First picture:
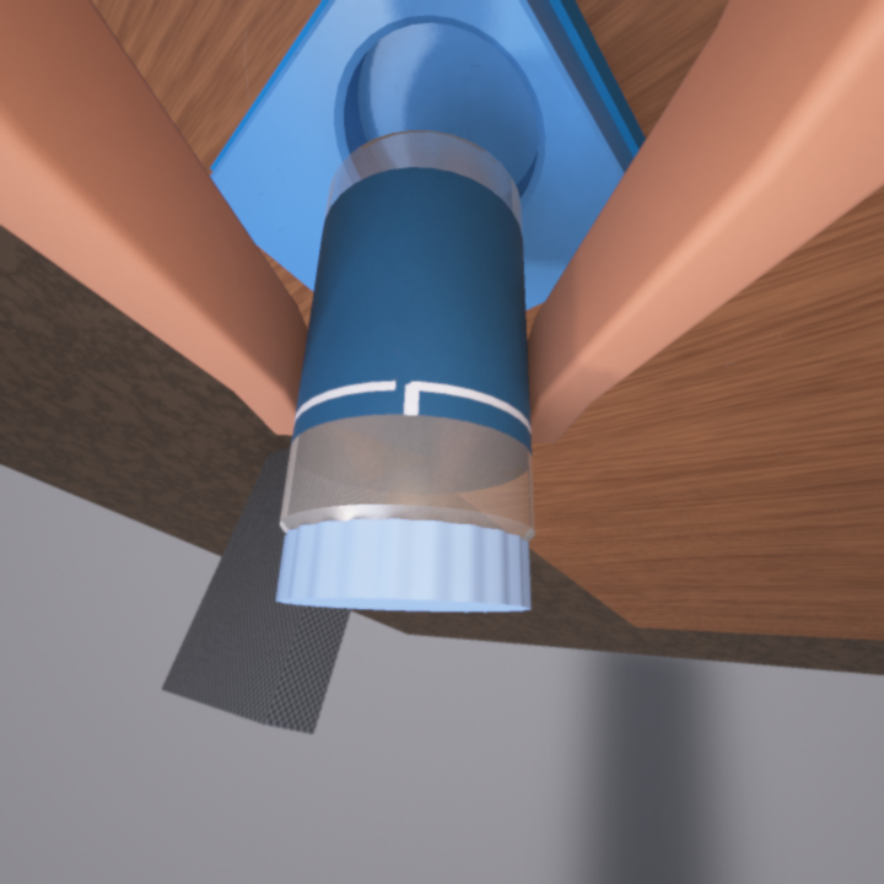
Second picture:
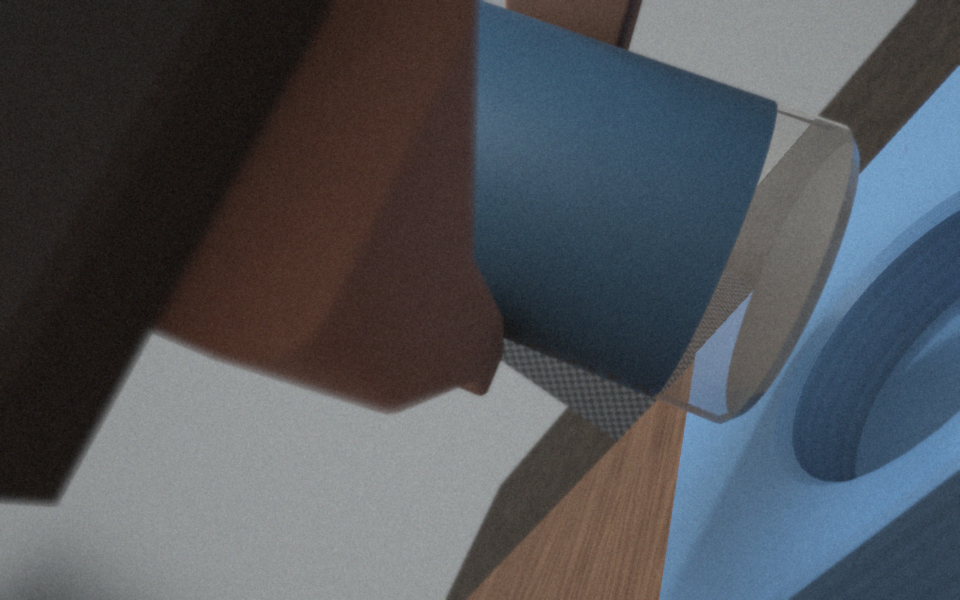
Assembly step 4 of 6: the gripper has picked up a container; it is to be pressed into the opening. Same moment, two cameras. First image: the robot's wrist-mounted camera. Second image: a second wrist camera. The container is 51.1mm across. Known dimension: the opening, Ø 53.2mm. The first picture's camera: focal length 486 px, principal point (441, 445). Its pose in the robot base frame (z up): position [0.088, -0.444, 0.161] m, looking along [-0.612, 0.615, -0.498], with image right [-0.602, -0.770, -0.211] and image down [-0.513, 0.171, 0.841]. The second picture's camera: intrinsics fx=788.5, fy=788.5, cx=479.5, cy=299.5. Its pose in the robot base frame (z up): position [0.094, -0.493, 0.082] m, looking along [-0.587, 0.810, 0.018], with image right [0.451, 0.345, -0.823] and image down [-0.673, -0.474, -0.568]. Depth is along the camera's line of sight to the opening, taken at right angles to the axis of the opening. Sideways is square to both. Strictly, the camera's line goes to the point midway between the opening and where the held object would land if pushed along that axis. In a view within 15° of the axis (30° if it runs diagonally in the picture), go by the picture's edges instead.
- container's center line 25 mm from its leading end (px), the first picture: (421, 292)
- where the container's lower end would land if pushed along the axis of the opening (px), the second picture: (865, 336)

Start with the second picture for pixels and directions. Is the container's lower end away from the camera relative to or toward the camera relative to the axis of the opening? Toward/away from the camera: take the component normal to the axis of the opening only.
away

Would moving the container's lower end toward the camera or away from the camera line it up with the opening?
toward

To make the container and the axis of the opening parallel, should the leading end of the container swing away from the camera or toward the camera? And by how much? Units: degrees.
away, 3 degrees
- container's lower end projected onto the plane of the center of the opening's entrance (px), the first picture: (437, 183)
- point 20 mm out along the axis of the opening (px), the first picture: (419, 194)
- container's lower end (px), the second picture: (785, 281)
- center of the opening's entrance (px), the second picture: (901, 324)
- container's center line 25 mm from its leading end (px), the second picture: (639, 227)

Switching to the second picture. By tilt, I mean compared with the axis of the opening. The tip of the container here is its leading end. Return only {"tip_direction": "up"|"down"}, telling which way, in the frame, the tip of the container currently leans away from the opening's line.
{"tip_direction": "up"}

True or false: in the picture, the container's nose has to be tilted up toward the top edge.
False
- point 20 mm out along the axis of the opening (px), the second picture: (791, 249)
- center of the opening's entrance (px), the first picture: (437, 150)

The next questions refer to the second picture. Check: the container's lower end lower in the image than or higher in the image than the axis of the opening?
lower
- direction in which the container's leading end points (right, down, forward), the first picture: [0.03, -0.93, 0.36]
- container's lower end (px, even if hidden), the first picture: (425, 216)

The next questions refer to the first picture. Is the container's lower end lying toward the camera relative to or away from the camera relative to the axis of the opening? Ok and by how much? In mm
away, 8 mm

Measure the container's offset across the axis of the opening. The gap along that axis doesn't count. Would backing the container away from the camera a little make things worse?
Yes

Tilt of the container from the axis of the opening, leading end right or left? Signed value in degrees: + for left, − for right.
13
